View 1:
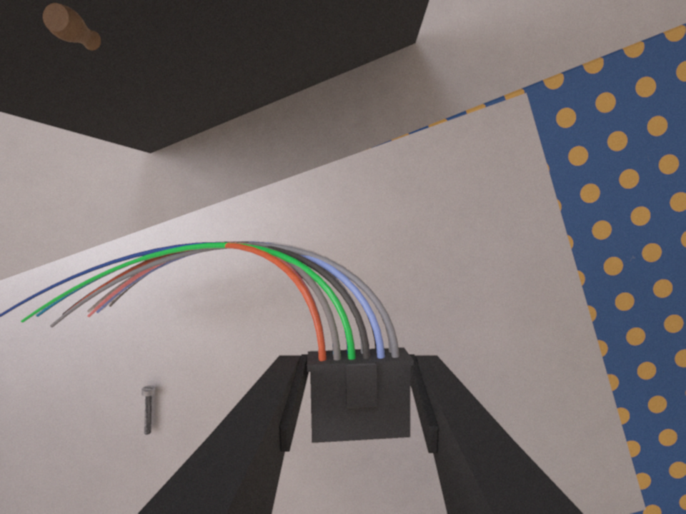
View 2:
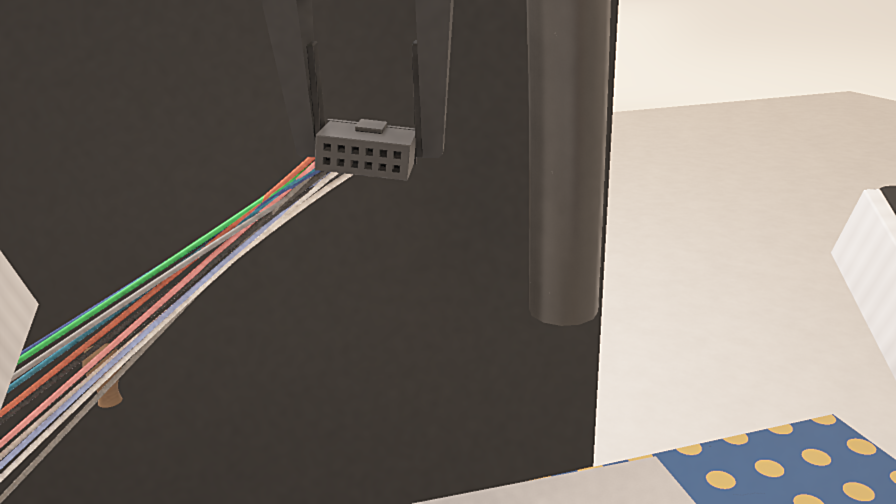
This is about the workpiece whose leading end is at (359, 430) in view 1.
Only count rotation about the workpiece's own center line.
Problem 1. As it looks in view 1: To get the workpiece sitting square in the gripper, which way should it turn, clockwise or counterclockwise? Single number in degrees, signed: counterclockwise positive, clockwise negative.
-6
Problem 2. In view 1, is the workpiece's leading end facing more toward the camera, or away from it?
Away
